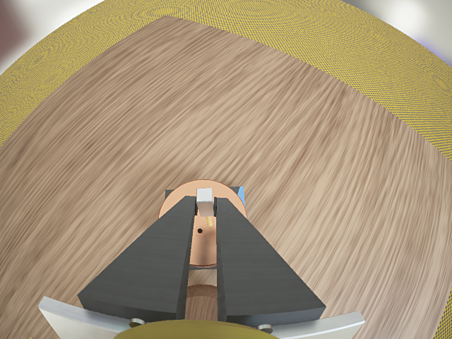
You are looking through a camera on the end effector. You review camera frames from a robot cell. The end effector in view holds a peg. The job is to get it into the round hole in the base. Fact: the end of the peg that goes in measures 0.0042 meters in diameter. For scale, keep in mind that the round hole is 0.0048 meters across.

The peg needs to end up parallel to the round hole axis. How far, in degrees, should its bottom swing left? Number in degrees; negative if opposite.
0
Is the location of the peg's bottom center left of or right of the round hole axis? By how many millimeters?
9.7 mm right
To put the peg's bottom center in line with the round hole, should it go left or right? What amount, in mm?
9.7 mm left
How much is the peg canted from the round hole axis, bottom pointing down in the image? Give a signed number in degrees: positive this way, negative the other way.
6
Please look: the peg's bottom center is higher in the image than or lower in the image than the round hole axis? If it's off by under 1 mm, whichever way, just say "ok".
Higher
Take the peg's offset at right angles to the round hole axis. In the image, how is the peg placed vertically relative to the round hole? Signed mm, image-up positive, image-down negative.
+3.4 mm
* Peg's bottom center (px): (209, 224)
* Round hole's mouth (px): (199, 230)
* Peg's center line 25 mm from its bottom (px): (207, 213)
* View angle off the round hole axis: 14 degrees
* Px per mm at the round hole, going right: 1.1
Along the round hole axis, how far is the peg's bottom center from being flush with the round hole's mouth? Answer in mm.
Unclear from nearly end-on: roughly 0 to 16 mm. A side view would help.
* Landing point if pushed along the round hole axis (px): (210, 227)
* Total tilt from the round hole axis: 6 degrees
